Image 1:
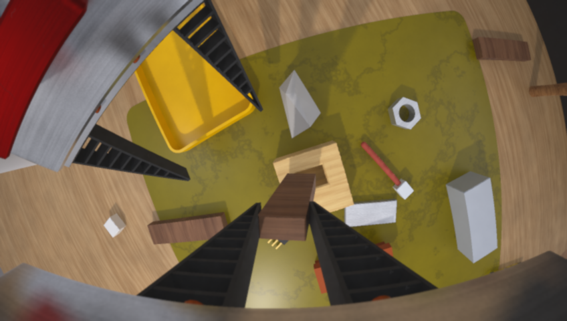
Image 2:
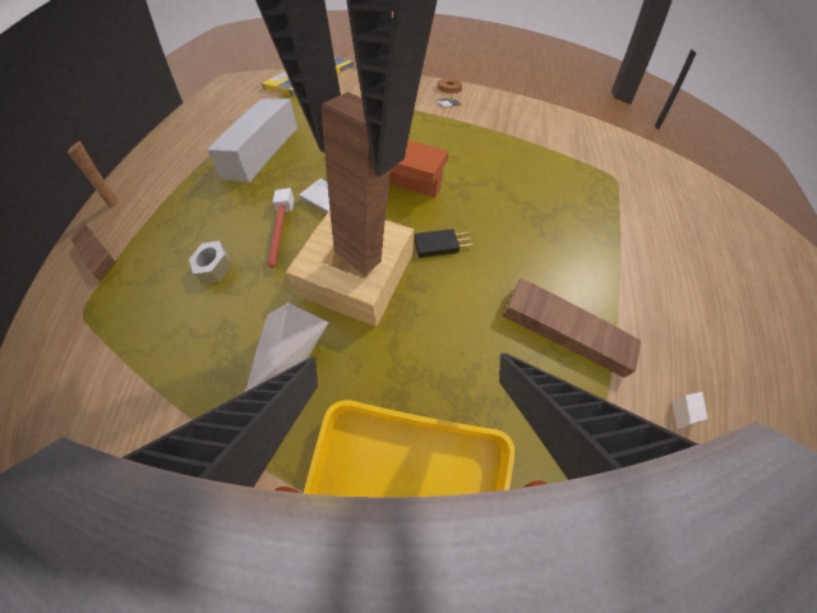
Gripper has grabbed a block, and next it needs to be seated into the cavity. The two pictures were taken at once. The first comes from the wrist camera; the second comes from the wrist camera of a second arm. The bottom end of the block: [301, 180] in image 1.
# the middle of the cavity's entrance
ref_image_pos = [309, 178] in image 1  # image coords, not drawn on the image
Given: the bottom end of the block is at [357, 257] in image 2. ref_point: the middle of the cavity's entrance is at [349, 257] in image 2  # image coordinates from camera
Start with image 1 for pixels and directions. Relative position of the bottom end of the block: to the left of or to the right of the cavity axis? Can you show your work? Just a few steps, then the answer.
Tip at [301, 180], cavity at [309, 178]
Gap along the axis ≈ 5.9 mm
Pushed straight in, it lands at [301, 179]
Its miss has a component of 8.4 px to the left
Scale that way ≈ 1.21 px/mm
Offset = 8.4 / 1.21 = 6.9 mm
Answer: Left

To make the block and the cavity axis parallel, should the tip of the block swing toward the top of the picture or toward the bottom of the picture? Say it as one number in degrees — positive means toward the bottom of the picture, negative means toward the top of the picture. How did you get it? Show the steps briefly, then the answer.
Tip at [301, 180]
50 mm back along its center line: [293, 201]
If it were straight, that would be at [301, 199]
The difference has a component of 2.6 px toward the bottom of the picture
At about 1.55 px/mm, that's 2.6 / 1.55 = 1.7 mm
Its rear end leans asin(1.7 / 50) = 2° that way, so its tip points toward the top of the picture
Answer: 2

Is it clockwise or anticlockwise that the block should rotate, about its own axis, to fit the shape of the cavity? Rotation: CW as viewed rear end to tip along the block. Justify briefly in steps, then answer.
Across its tip, its midline runs from [288, 180] to [315, 181]
Matched to the cavity, that would run from [288, 184] to [314, 177]
So it's rolled about 17° clockwise
Answer: Anticlockwise

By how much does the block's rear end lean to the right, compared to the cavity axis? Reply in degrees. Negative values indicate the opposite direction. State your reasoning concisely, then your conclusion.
Tip at [301, 180]
50 mm back along its center line: [293, 201]
If it were straight, that would be at [301, 199]
The difference has a component of 8.4 px to the left
At about 1.63 px/mm, that's 8.4 / 1.63 = 5.2 mm
Its rear end leans asin(5.2 / 50) = 6° that way, so its tip points to the right
Answer: -6
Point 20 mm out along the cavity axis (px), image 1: [310, 184]
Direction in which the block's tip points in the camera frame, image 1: [0.16, -0.19, 0.97]
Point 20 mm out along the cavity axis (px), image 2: [344, 234]
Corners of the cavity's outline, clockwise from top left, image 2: [335, 240], [377, 253], [364, 276], [321, 261]
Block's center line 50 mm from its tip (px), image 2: [357, 189]
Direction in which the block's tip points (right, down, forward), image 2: [-0.12, 0.44, 0.89]
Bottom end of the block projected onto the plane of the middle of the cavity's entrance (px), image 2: [358, 263]
